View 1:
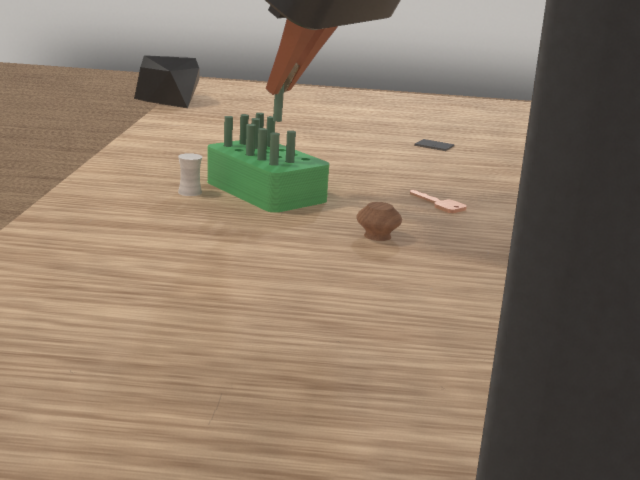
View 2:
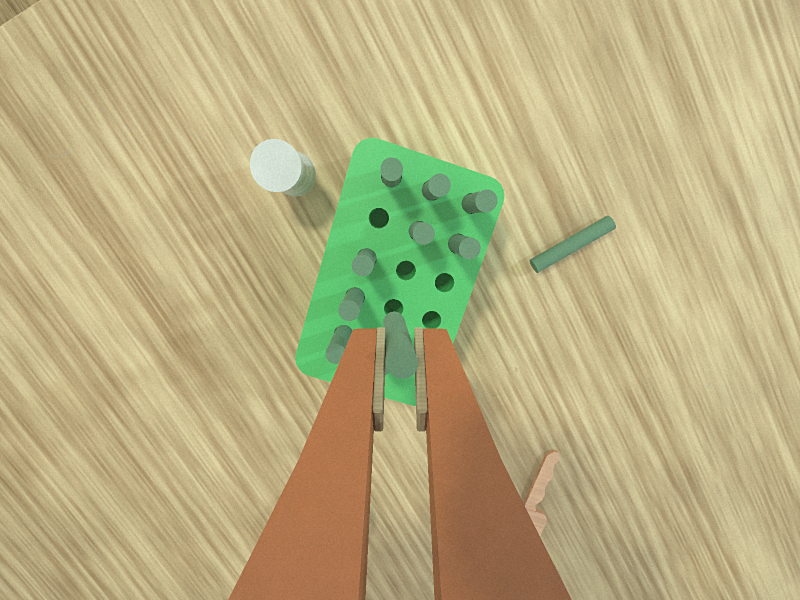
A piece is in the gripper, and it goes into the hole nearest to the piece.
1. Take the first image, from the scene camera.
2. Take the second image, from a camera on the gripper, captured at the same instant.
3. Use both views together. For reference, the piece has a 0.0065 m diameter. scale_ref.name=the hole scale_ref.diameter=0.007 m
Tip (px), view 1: (277, 120)
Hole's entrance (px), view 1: (277, 157)
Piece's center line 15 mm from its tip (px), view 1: (278, 100)
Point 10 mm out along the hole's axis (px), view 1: (278, 143)
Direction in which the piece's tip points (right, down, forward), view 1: [-0.08, 0.95, 0.31]
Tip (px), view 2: (393, 322)
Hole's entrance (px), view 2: (393, 308)
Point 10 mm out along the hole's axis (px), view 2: (393, 315)
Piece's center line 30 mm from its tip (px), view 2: (401, 355)
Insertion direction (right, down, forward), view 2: [-0.02, -0.20, 0.98]
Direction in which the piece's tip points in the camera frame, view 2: [-0.07, -0.20, 0.98]
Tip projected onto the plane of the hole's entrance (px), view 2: (393, 303)
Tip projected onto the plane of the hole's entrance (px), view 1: (275, 156)
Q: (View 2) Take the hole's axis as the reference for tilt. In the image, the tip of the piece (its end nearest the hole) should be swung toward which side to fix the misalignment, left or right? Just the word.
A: right
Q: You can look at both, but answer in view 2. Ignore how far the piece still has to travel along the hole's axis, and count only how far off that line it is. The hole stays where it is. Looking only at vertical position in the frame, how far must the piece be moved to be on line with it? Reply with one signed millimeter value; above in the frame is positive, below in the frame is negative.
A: -1.8 mm
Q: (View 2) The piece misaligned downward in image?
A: No
